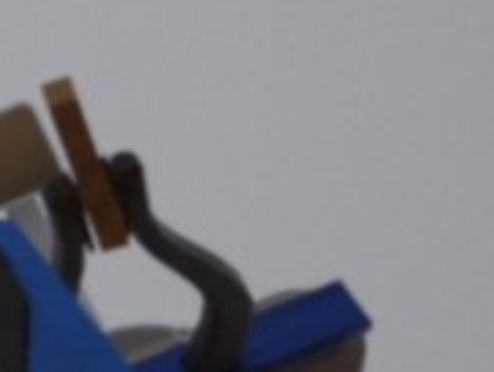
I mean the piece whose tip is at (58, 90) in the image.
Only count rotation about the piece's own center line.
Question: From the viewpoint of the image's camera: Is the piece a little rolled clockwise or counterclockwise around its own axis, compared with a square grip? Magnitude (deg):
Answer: clockwise, 10 deg

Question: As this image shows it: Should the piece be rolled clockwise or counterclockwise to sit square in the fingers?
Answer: counterclockwise

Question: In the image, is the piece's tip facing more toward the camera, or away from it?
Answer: toward

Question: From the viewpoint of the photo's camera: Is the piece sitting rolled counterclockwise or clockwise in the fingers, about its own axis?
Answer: clockwise
